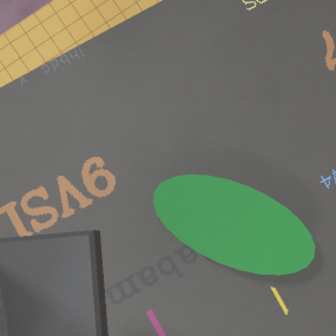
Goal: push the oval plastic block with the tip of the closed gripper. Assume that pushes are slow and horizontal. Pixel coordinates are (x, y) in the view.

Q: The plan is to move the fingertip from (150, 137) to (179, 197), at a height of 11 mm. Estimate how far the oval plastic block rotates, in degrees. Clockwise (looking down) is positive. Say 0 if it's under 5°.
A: -9
